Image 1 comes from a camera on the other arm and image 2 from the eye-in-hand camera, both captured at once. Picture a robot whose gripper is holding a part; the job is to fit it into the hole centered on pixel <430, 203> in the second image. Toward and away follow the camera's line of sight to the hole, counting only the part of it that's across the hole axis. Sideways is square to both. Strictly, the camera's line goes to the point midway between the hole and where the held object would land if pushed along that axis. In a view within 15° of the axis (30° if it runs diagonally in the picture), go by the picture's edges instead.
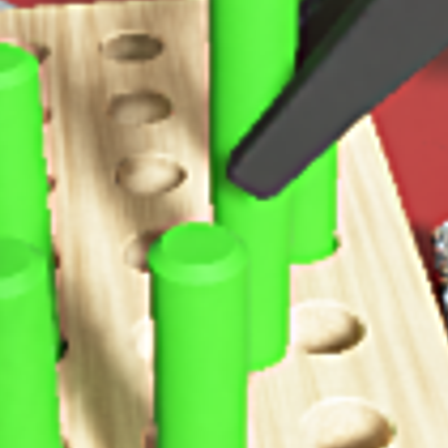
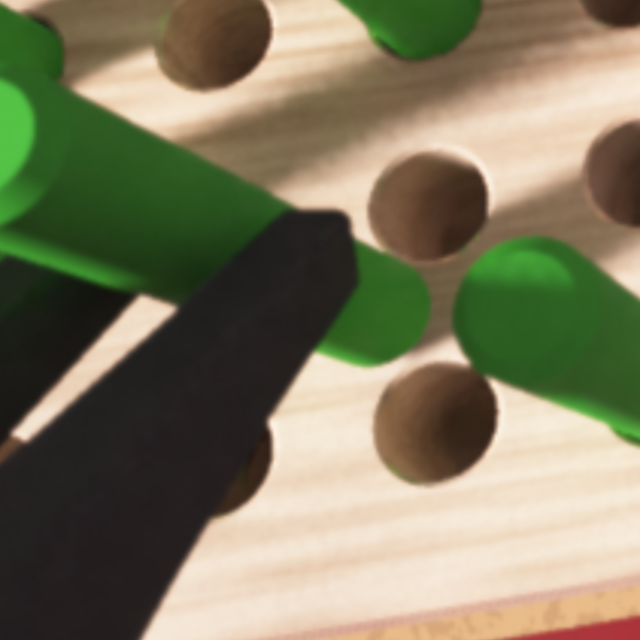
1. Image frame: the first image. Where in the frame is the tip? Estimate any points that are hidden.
(250, 354)

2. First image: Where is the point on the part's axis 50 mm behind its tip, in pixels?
(251, 14)

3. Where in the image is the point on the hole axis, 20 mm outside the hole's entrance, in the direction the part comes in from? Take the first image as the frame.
(169, 214)

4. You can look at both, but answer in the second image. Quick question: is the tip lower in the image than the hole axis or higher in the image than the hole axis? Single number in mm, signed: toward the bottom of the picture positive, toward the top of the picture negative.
11

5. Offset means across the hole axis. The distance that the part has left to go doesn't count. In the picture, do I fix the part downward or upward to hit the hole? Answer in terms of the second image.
Fix it upward in the picture.

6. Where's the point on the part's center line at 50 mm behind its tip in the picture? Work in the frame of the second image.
(97, 194)

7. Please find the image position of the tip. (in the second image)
(380, 314)

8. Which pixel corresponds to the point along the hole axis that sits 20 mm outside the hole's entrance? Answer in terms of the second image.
(349, 151)

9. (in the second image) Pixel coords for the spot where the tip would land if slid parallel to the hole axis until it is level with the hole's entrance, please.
(381, 314)

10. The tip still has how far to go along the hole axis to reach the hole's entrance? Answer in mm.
0 mm

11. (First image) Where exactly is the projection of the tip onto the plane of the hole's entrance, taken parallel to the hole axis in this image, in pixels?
(250, 355)

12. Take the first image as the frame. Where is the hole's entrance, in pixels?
(173, 337)
